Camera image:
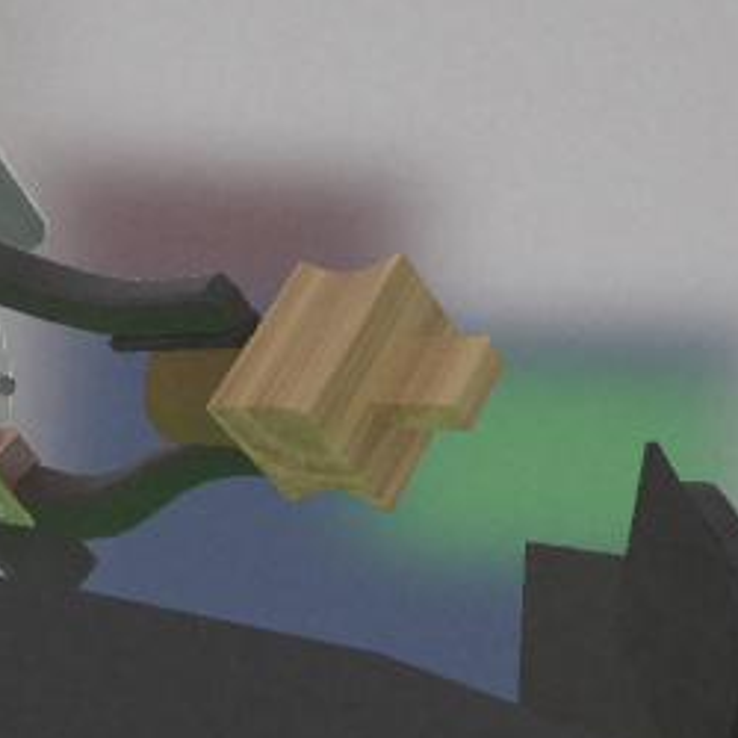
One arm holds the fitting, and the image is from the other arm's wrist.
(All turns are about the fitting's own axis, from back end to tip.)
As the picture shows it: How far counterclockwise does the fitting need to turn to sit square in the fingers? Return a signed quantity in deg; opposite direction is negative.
-8
